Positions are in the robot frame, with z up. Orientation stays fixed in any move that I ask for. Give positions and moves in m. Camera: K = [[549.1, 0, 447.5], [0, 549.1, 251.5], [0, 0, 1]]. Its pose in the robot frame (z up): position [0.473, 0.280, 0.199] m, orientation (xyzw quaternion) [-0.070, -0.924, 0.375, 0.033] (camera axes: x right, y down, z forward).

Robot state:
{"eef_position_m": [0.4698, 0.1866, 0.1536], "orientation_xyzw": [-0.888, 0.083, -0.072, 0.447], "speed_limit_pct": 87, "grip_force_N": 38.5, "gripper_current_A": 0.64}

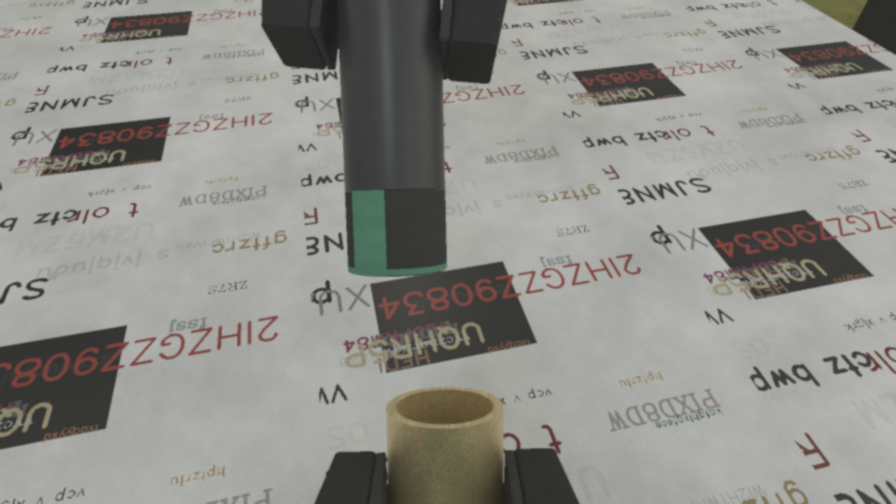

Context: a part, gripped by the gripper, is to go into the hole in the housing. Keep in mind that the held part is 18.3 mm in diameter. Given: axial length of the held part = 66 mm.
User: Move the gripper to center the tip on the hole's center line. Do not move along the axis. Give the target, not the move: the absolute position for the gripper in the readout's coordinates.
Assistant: [0.4614, 0.1863, 0.1524]
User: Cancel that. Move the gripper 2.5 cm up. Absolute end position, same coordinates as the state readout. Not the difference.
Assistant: [0.4698, 0.1866, 0.1786]
